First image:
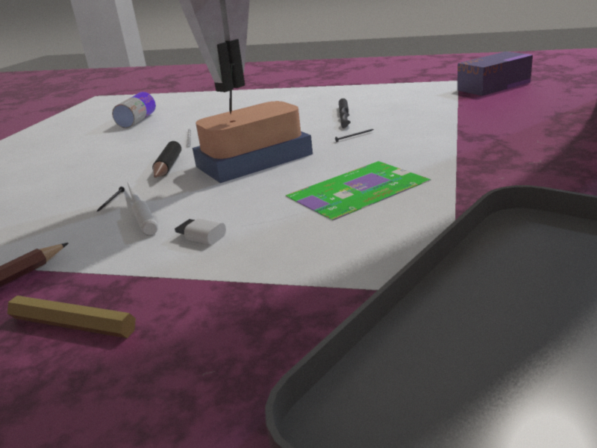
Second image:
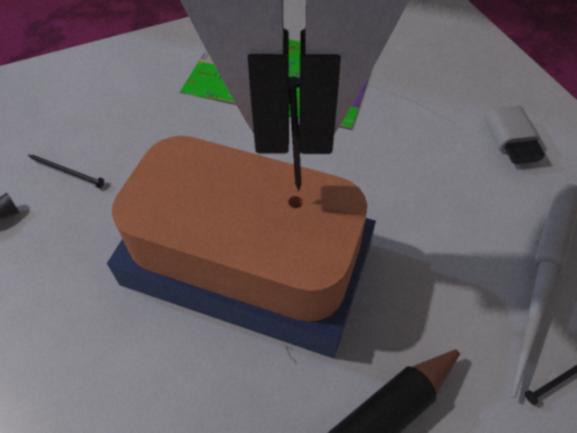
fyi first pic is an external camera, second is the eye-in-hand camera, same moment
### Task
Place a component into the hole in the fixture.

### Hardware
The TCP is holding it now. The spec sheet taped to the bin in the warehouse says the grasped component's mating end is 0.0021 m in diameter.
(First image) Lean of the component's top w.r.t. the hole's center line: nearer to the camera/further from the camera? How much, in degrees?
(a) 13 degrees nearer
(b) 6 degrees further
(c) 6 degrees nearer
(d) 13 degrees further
c
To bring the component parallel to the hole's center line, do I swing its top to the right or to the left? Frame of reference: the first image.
Left
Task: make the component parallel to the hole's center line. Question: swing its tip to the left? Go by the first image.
No
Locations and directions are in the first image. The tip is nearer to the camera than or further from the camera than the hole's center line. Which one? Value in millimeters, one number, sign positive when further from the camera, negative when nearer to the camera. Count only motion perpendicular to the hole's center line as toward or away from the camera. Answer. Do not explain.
-1
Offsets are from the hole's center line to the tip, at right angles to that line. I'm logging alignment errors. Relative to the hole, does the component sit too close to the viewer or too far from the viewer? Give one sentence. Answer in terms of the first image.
It sits too close to the viewer.
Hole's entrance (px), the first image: [232, 121]
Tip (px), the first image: [230, 114]
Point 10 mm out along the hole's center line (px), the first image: [230, 108]
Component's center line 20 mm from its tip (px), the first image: [230, 88]
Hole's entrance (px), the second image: [295, 201]
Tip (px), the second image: [298, 191]
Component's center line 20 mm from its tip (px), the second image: [295, 139]
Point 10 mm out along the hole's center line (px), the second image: [296, 182]
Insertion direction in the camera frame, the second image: [0.01, 0.57, 0.82]
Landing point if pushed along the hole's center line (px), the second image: [298, 201]
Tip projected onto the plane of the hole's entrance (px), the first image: [231, 121]
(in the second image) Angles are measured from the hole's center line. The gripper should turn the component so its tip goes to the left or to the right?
So the tip goes to the left.
